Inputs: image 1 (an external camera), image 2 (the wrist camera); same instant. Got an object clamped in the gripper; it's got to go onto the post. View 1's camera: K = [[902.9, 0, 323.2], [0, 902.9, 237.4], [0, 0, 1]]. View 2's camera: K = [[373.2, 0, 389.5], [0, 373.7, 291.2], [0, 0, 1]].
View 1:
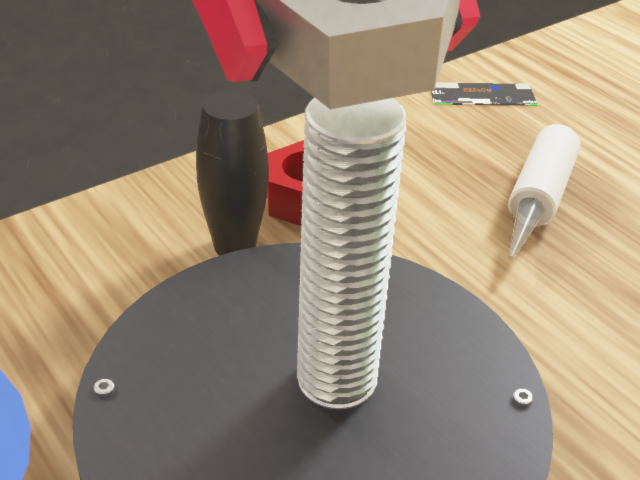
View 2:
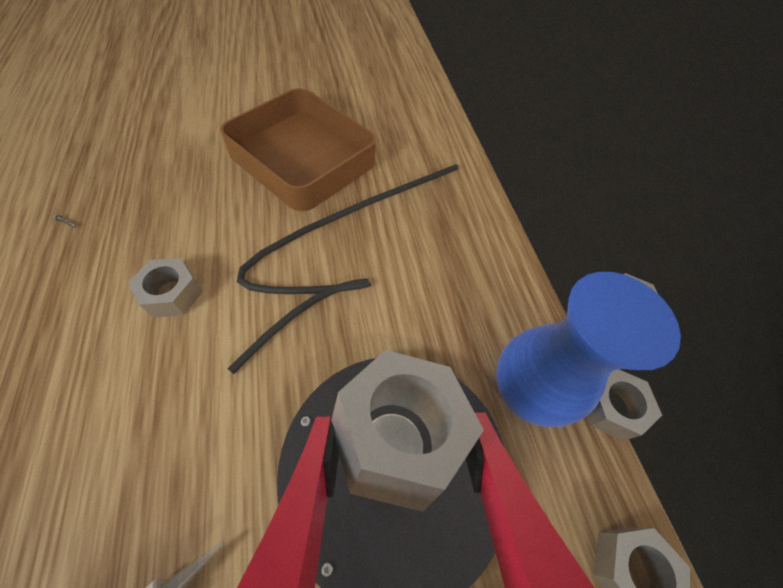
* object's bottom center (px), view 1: (359, 36)
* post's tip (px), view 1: (356, 111)
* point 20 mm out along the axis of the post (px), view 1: (361, 31)
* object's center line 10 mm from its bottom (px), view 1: (360, 1)
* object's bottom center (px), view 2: (395, 440)
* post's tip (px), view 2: (392, 445)
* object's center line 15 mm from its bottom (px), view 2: (407, 419)
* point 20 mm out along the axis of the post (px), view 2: (396, 435)
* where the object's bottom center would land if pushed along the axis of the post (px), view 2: (391, 448)
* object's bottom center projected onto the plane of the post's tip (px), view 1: (354, 108)
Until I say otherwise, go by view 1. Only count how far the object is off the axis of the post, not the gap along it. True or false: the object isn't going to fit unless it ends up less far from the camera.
True
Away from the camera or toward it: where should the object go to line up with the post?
Toward it
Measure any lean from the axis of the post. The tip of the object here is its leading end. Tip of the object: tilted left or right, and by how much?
Right by 2°
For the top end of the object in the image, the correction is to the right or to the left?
right
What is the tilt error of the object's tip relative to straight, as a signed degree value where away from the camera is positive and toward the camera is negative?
+16°
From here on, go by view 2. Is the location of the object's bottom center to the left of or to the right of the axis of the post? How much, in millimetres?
0 mm
